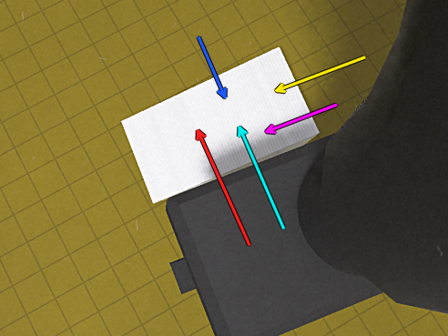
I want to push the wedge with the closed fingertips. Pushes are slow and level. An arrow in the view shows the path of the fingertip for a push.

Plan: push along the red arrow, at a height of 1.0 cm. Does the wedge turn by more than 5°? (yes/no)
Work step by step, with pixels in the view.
The push goes from [249, 244] to [198, 131].
In the view, it goes mostly up.
The center of mass is at [234, 121].
The push's line passes left of the center of mass.
Pushing up, left of the center of mass, turns it clockwise.
Answer: yes
